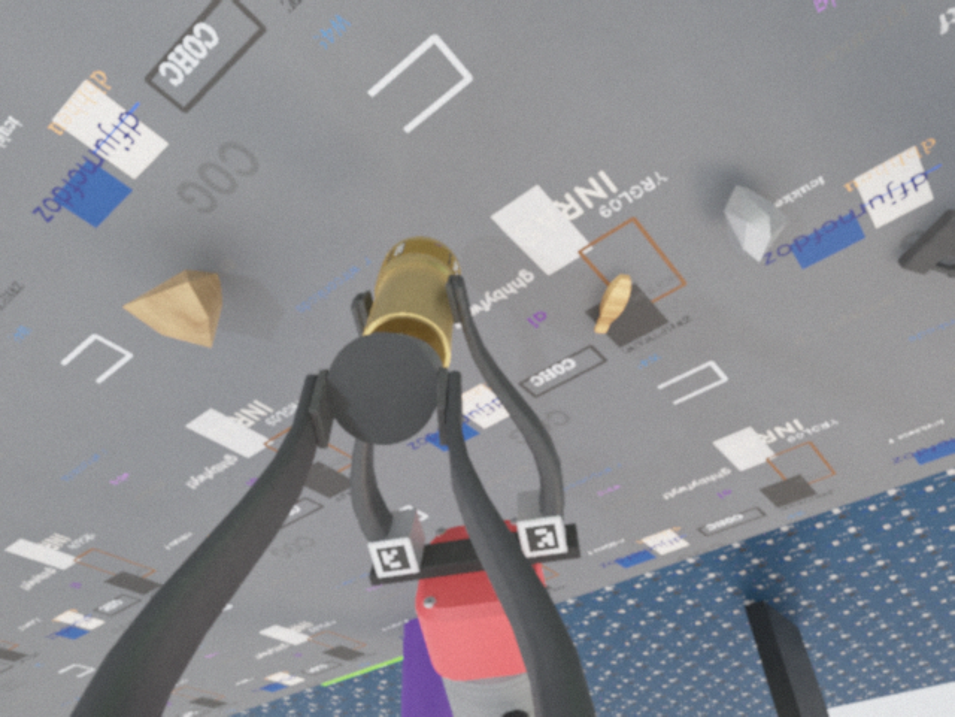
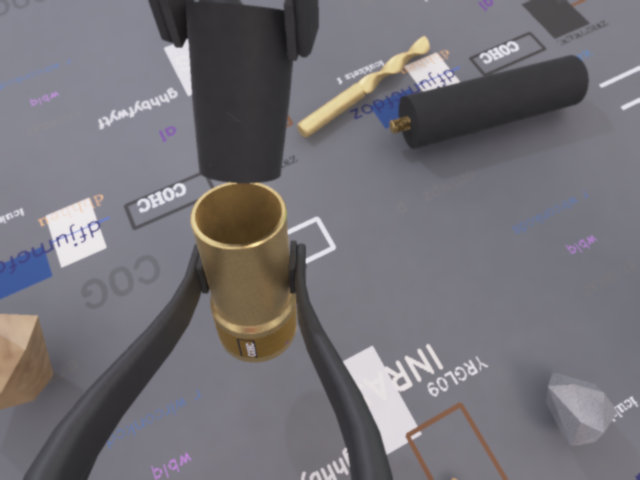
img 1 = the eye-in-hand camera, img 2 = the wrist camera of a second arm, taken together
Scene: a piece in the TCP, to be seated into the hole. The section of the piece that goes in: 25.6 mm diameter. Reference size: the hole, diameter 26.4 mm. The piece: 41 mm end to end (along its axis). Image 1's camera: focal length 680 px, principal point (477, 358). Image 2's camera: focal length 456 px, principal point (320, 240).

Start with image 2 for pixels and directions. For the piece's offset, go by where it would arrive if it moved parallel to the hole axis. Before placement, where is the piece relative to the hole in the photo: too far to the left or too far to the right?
It's too far to the right.

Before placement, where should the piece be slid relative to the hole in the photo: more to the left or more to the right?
It should be slid more to the left.

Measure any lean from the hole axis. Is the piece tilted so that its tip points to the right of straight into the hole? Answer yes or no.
no

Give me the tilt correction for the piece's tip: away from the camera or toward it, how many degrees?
Away from the camera, 25°

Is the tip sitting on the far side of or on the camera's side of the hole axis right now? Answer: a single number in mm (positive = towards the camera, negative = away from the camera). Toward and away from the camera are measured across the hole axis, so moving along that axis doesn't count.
-0.6
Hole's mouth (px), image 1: (404, 354)
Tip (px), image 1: (405, 374)
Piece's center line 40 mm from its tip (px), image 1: (383, 388)
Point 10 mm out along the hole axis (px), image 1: (401, 370)
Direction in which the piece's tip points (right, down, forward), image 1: [0.03, -0.06, 1.00]
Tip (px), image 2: (240, 172)
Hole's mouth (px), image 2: (238, 211)
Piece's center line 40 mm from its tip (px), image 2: (242, 15)
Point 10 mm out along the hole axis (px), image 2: (234, 187)
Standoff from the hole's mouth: 14.8 mm
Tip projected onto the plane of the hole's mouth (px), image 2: (246, 209)
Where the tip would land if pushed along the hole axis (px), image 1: (410, 350)
